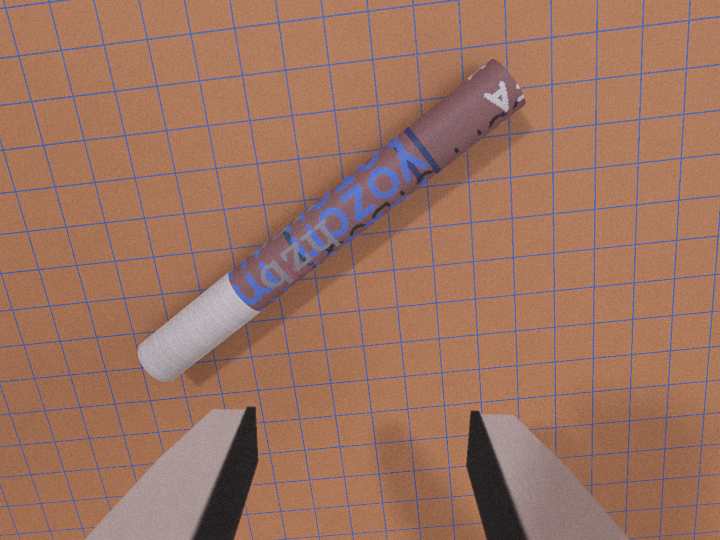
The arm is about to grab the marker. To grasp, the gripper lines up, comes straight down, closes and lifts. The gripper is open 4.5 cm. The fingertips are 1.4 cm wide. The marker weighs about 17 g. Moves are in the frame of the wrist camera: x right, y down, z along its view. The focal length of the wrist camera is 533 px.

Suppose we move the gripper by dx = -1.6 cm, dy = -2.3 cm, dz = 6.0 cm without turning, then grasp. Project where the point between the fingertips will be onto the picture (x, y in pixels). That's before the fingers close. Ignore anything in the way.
(311, 307)

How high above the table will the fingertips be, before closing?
0.6 cm

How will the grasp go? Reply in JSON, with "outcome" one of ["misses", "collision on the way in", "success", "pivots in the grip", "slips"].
{"outcome": "collision on the way in"}

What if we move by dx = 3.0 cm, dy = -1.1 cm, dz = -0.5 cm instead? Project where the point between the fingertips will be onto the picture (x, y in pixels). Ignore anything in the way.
(508, 387)

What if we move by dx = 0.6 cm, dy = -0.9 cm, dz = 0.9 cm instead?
(387, 386)

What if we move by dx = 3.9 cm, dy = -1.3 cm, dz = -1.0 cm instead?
(560, 385)
